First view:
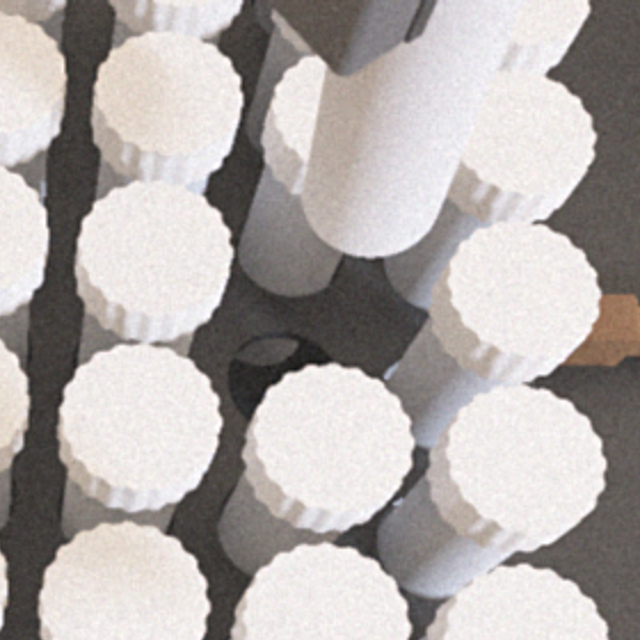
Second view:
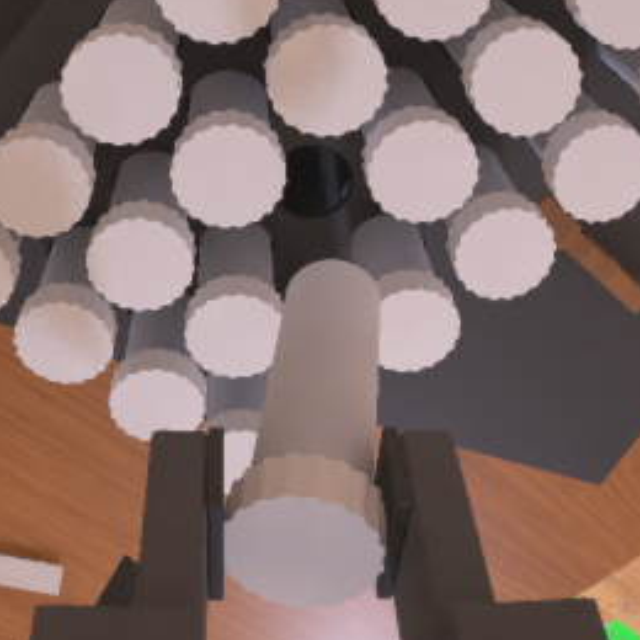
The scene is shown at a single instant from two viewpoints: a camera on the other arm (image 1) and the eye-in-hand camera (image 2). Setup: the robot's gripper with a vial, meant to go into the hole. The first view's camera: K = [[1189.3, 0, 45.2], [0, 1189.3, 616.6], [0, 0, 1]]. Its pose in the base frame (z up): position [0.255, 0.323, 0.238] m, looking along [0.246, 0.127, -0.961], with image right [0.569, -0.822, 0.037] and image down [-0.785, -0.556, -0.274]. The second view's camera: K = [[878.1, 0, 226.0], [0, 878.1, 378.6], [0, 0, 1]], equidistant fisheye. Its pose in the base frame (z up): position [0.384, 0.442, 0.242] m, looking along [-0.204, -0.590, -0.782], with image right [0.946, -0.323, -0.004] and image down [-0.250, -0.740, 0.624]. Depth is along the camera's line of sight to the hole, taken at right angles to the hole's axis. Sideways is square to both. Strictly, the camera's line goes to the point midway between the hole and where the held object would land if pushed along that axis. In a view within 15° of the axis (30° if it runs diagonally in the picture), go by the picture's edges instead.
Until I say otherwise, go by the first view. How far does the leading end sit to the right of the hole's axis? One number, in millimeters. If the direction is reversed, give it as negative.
-1

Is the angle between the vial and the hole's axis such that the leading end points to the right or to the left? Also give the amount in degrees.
5 degrees right

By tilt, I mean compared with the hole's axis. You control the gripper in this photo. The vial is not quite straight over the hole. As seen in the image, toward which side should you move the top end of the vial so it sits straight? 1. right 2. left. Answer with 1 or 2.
1

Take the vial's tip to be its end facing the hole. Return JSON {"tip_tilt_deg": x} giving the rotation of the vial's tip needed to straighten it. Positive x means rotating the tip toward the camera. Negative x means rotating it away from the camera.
{"tip_tilt_deg": 7}

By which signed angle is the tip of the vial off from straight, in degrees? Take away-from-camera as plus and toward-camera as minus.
+7°
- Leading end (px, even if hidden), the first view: (369, 198)
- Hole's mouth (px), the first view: (283, 382)
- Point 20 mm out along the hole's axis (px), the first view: (309, 329)
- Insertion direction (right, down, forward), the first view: [-0.04, 0.27, 0.96]
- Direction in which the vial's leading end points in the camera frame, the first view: [0.10, 0.20, 0.97]
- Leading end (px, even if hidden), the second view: (333, 298)
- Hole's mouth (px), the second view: (312, 182)
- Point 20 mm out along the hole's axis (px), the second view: (318, 218)
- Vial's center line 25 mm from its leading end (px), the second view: (324, 369)
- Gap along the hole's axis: 57 mm
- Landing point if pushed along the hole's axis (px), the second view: (312, 180)
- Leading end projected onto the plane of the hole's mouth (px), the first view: (281, 379)
